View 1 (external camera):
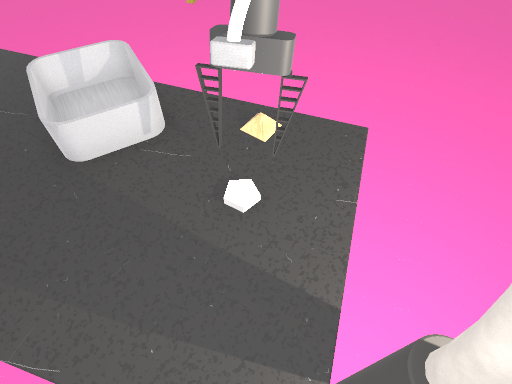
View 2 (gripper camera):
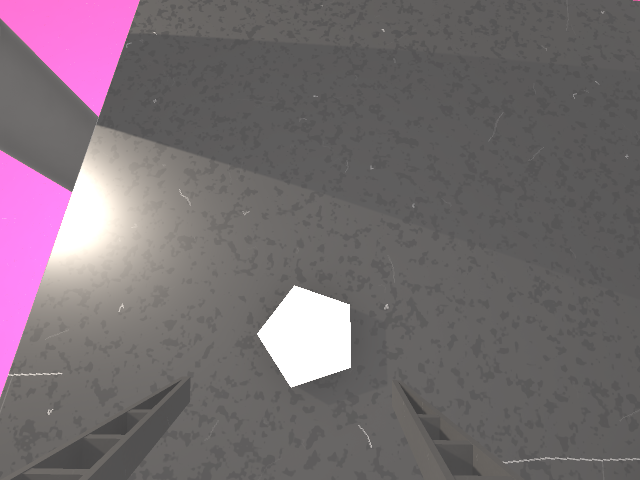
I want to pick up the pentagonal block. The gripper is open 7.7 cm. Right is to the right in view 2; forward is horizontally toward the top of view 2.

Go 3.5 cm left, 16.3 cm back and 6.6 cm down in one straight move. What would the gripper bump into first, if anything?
The pyramid
